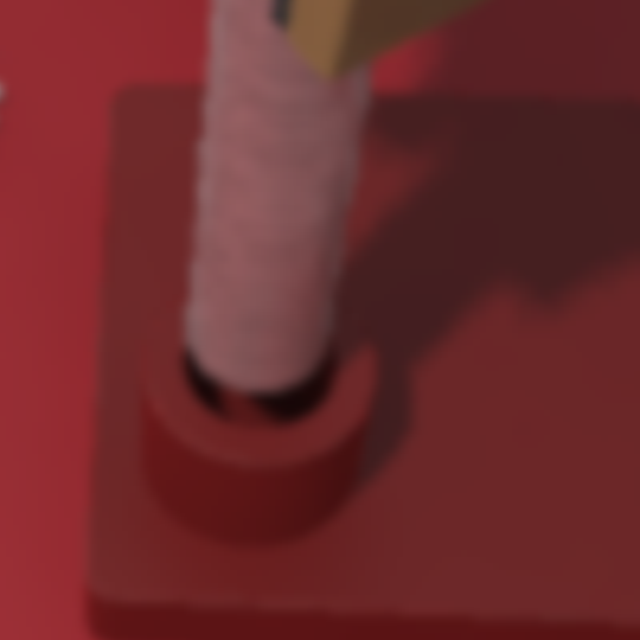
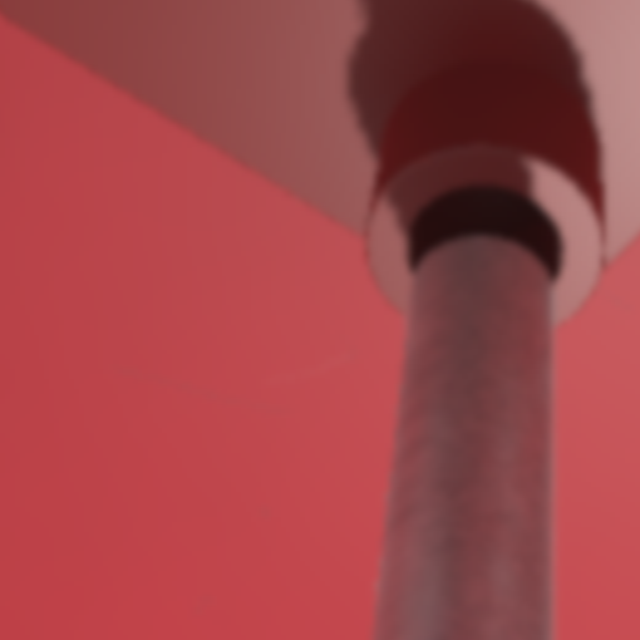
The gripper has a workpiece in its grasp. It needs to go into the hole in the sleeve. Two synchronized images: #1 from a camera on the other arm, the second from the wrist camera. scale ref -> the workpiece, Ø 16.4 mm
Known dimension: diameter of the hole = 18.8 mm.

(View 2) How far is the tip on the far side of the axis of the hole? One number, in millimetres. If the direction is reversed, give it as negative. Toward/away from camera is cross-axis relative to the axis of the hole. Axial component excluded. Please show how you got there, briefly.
View 2: tip at (481, 296), hole at (484, 252)
View 1: tip at (257, 332), hole at (260, 363)
Let g be the gap along the axis, d the offset away from view 2's camera, and s the offset to the right in view 2
s ≈ 0.0 mm
In view 2 it looks 5.0 mm out along the axis: 0.57 g + 0.82 d = 5.0
In view 1 it looks 3.6 mm out along the axis: 0.56 g - 0.51 d - 0.65 s = 3.6
Solving: g = 7.3 mm, d = 1.0 mm
So: 1.0

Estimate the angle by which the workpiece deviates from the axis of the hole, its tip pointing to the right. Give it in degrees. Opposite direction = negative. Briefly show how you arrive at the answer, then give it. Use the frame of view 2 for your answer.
Tip at (481, 296)
50 mm back along its center line: (463, 620)
If it were straight, that would be at (458, 618)
The difference has a component of 5.4 px to the right
At about 10.93 px/mm, that's 5.4 / 10.93 = 0.5 mm
Its rear end leans asin(0.5 / 50) = 1° that way, so its tip points to the left
So: -1
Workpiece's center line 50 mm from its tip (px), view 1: (292, 52)
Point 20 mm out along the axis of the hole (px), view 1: (272, 265)
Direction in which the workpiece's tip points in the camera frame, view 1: [0.01, 0.50, 0.86]
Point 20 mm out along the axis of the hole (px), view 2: (477, 357)
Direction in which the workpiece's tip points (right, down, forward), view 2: [0.01, -0.64, 0.77]
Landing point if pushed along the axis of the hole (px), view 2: (484, 259)
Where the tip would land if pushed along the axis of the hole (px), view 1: (253, 367)
